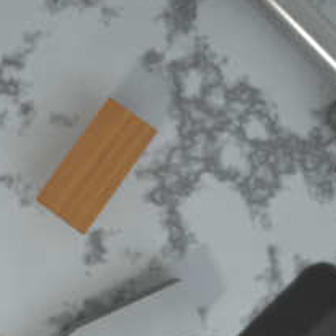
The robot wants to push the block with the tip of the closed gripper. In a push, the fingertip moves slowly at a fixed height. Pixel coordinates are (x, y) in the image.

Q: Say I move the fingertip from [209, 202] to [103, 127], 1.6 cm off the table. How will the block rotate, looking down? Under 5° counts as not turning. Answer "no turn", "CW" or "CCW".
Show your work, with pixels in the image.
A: In the image, it goes mostly left.
The center of mass is at [95, 167].
The push's line passes above the center of mass.
Pushing left, above the center of mass, turns it counterclockwise.
Answer: CCW
